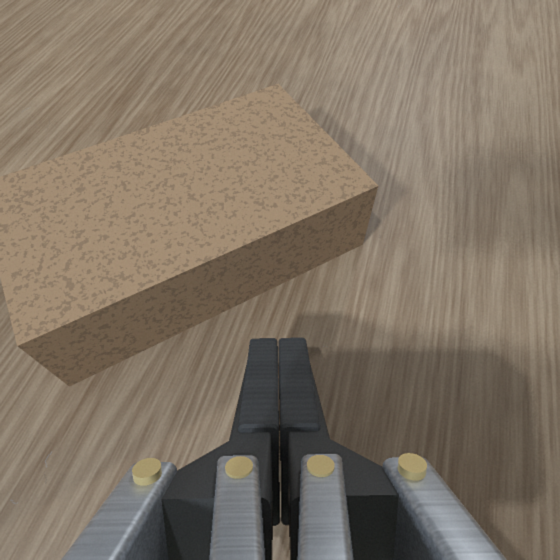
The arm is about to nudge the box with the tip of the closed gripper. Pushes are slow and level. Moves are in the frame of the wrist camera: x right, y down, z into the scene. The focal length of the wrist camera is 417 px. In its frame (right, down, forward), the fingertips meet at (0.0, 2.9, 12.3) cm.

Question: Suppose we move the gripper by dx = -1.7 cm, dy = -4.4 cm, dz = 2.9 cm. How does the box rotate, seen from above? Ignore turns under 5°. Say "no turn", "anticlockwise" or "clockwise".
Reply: anticlockwise
